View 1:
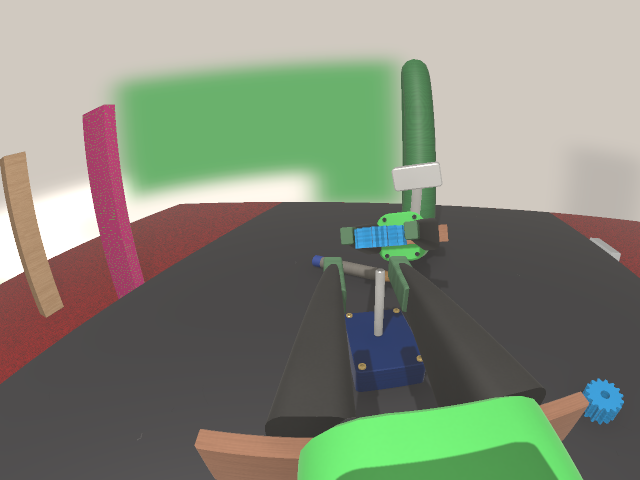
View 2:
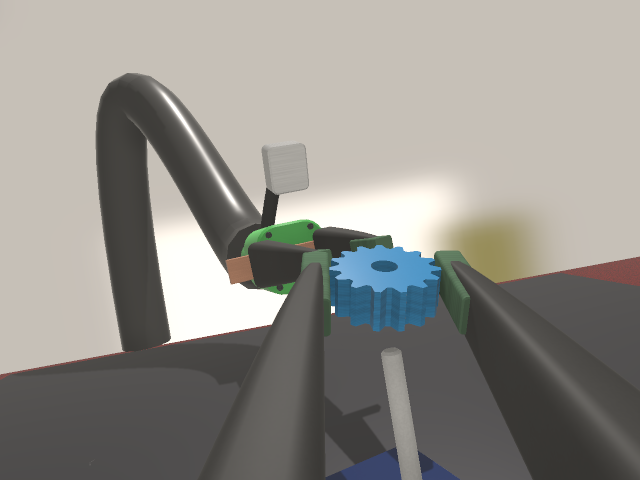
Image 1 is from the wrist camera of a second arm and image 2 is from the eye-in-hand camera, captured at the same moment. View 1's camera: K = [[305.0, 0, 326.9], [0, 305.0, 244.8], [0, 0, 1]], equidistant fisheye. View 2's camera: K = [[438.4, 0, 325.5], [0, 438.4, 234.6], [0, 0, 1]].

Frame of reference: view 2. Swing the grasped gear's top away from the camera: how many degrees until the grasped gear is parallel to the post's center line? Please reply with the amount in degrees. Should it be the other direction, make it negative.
19

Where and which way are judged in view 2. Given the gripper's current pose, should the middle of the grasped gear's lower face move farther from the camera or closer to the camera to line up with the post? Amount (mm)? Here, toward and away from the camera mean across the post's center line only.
2 mm farther

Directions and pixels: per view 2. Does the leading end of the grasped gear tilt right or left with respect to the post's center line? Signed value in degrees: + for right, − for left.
-10

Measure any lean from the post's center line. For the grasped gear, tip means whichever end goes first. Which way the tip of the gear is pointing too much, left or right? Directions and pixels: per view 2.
It points too much to the left.
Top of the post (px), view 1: (380, 269)
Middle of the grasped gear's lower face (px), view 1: (381, 246)
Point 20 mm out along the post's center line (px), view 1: (380, 246)
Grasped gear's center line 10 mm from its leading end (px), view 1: (380, 233)
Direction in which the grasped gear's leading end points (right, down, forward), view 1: [0.07, 1.00, -0.02]
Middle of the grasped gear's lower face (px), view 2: (382, 301)
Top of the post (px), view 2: (390, 350)
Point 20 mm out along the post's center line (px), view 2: (381, 297)
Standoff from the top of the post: 19 mm
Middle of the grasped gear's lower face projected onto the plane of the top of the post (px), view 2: (391, 351)
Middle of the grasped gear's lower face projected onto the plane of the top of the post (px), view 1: (380, 269)
